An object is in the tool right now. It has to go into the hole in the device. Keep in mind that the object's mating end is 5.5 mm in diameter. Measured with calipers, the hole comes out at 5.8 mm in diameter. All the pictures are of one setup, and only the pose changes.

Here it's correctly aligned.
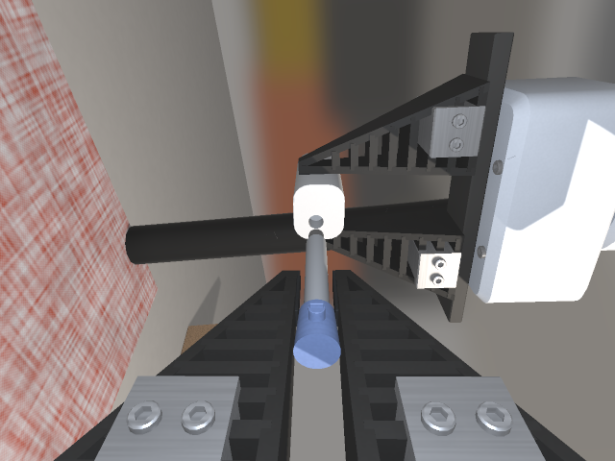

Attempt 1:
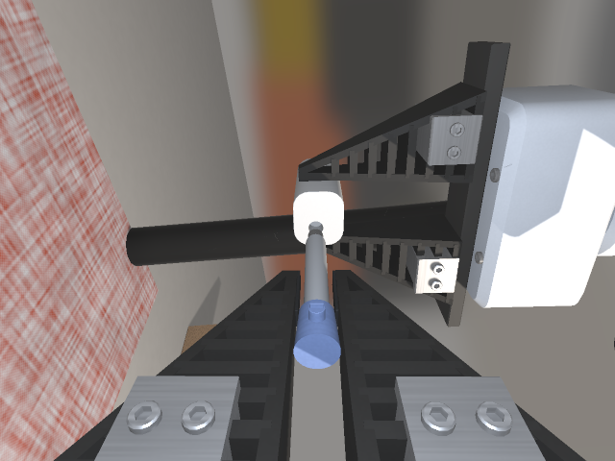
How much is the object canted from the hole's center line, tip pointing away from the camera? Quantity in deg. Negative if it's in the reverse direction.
-0.1
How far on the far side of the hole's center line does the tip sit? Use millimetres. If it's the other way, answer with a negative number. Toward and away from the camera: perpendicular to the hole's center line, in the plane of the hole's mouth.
-3.0

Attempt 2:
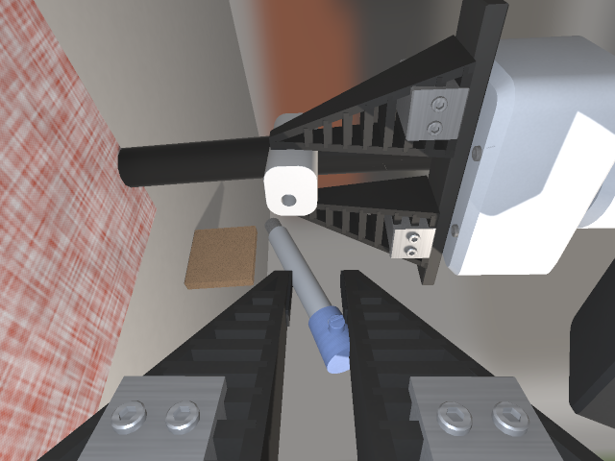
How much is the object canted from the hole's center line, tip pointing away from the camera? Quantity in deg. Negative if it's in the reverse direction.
5.2
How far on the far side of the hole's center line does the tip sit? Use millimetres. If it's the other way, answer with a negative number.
-0.8

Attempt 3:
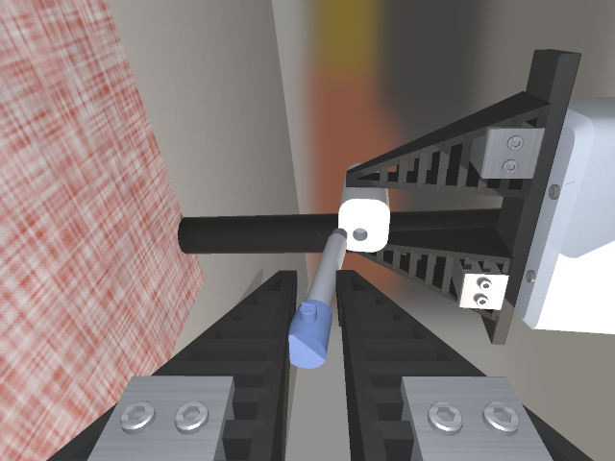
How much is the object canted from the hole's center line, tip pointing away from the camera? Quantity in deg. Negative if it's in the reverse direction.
-1.0
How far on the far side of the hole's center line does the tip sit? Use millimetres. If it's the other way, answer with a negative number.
-6.1
